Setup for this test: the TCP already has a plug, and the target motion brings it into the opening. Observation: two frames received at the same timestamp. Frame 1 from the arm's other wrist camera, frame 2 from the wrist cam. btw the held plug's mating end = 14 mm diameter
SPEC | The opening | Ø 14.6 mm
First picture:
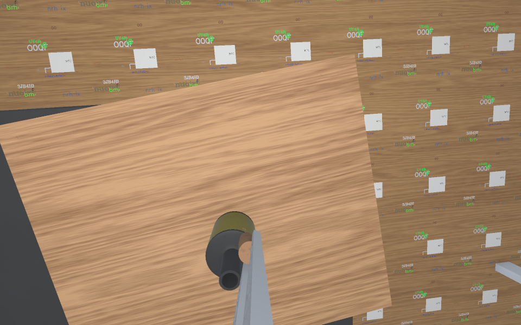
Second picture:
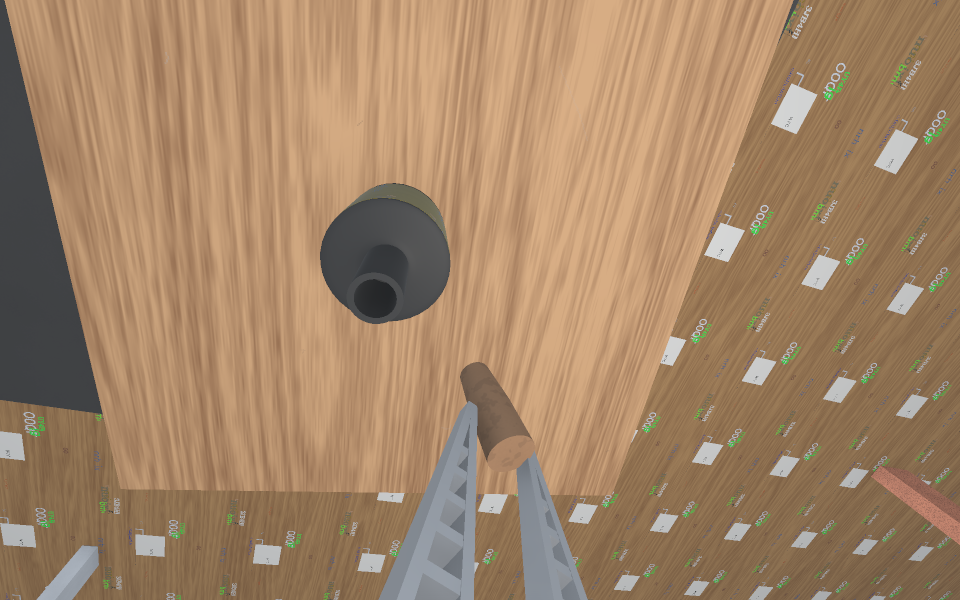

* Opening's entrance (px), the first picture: (229, 280)
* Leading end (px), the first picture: (246, 238)
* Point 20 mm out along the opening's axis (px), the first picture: (228, 297)
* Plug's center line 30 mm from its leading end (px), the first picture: (248, 249)
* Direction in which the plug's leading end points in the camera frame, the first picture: [-0.13, 0.10, 0.99]
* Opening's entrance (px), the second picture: (375, 298)
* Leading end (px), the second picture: (474, 374)
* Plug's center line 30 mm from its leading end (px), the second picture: (503, 435)
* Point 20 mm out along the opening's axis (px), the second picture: (367, 324)
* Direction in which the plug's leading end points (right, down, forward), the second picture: [-0.30, -0.48, 0.83]
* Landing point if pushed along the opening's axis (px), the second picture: (472, 363)
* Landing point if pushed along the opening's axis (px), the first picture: (246, 235)
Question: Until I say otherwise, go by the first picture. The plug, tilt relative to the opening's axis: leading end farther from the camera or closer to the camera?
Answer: Farther
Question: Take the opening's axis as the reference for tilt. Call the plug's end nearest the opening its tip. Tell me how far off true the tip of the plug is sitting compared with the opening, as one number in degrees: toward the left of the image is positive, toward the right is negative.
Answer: 2°
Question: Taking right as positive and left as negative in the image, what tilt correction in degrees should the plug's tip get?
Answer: 2°
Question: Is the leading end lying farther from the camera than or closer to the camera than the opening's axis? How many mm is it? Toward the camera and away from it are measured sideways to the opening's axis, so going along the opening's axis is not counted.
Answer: Closer, 42.4 mm
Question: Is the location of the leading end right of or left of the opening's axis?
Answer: Right
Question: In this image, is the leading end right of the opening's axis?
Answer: Yes
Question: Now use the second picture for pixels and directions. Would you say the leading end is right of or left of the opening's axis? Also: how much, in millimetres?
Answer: Right, 35.4 mm
